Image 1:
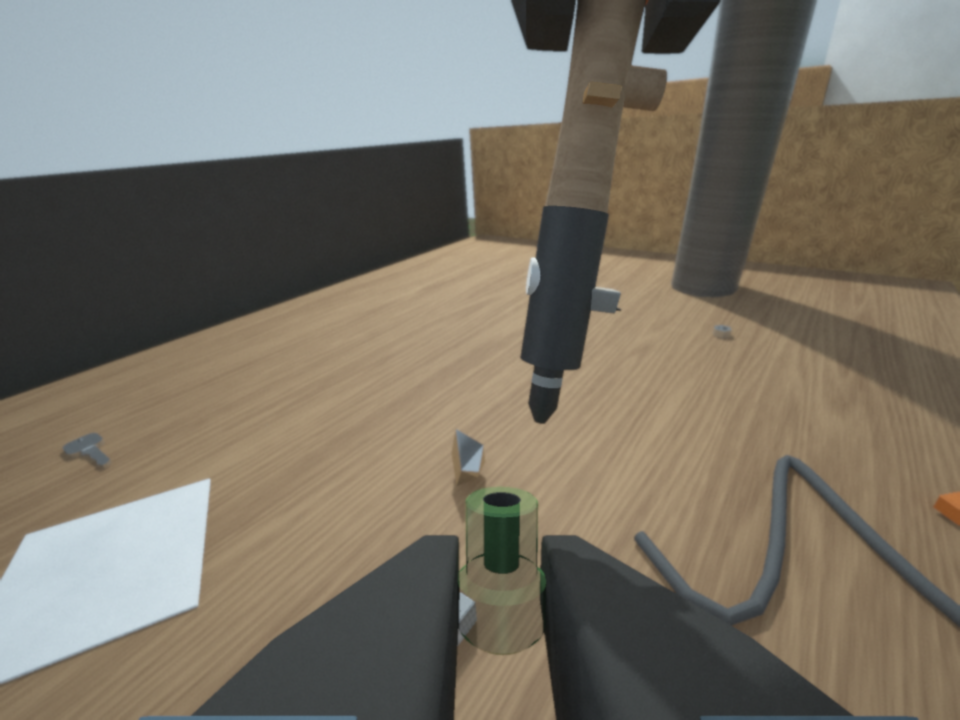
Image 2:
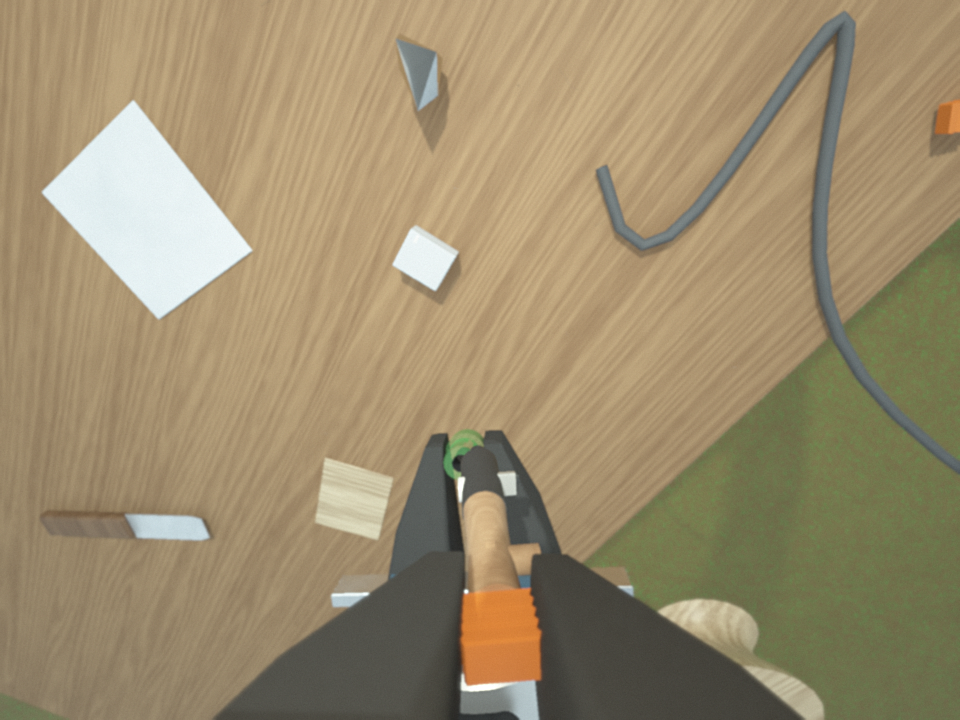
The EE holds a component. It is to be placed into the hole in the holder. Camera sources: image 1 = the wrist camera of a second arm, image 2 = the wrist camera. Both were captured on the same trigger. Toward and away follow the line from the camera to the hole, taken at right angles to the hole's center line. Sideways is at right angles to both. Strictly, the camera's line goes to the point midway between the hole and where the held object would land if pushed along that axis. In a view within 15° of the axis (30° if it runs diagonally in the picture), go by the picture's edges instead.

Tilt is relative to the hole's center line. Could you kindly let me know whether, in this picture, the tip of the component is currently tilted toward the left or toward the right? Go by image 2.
The tip is tilted toward the left.
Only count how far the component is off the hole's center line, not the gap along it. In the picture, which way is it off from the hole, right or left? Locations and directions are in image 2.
right
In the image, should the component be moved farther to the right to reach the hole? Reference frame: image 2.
No
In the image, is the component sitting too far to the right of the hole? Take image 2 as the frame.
Yes
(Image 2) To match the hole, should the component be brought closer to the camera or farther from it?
Farther
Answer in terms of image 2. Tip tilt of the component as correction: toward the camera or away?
As correction, the tip should be tilted 5° away from the camera.
